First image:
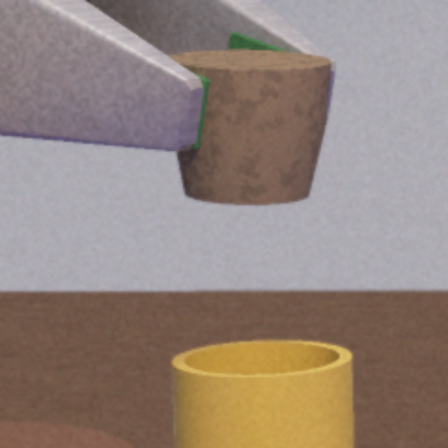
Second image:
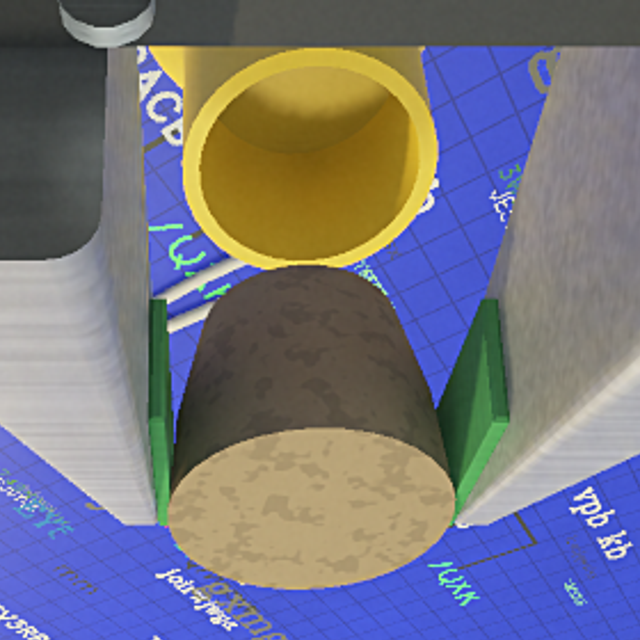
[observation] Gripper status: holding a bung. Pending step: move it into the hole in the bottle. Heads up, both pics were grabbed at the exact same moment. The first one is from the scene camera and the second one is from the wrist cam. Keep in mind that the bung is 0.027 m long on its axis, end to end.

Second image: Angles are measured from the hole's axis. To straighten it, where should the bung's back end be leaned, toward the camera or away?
It should be leaned toward the camera.
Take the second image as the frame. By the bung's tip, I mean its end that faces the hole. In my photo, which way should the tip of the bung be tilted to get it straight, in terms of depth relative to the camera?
Away from the camera
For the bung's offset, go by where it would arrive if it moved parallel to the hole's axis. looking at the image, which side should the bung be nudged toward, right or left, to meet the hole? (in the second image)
right
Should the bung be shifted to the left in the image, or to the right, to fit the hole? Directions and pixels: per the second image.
It should be shifted to the right.
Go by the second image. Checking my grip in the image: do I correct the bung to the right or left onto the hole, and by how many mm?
Right, 3 mm
